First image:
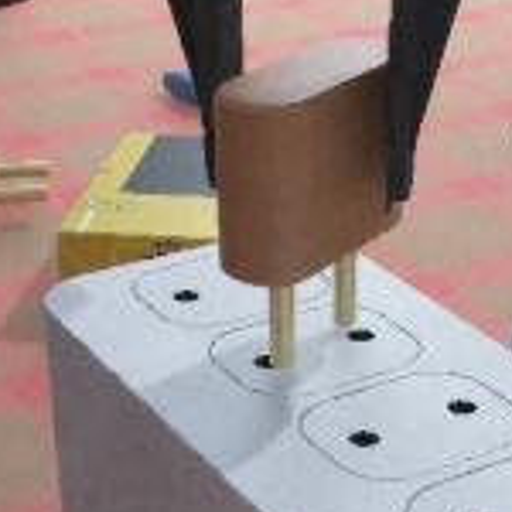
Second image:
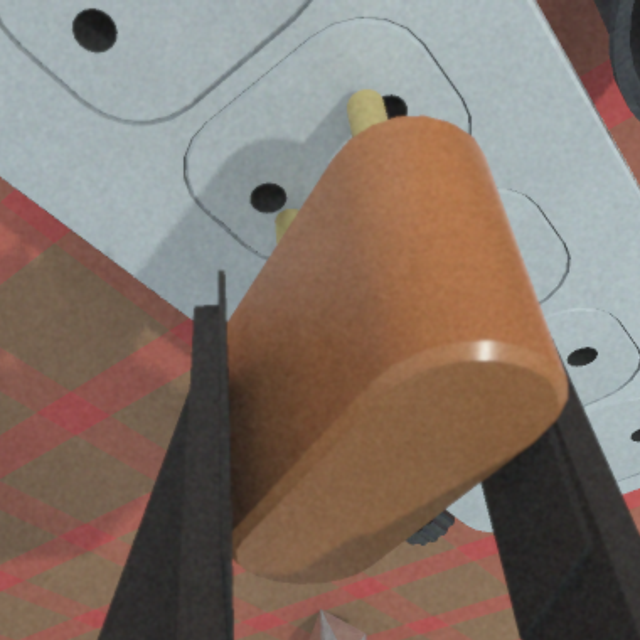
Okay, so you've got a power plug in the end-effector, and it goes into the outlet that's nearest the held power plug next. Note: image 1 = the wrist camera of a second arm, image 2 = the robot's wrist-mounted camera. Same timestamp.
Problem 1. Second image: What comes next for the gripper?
Twist the power plug 24° clockwise, as seen from its tail end. Then push it straight in.
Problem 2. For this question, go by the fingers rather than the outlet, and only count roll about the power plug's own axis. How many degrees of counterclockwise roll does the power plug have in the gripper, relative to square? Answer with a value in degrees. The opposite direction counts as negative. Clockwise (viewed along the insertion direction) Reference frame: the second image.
-26
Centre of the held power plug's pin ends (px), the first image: (314, 342)
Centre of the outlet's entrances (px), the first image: (315, 348)
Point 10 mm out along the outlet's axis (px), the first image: (314, 296)
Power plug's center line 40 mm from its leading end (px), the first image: (313, 125)
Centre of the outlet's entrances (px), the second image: (324, 158)
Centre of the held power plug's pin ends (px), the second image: (324, 165)
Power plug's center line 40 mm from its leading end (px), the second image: (363, 411)
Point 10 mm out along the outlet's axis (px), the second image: (332, 206)
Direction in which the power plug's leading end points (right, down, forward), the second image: [-0.02, -0.79, 0.61]
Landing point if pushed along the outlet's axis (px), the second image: (324, 159)
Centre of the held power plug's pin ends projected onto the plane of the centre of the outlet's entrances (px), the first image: (314, 349)
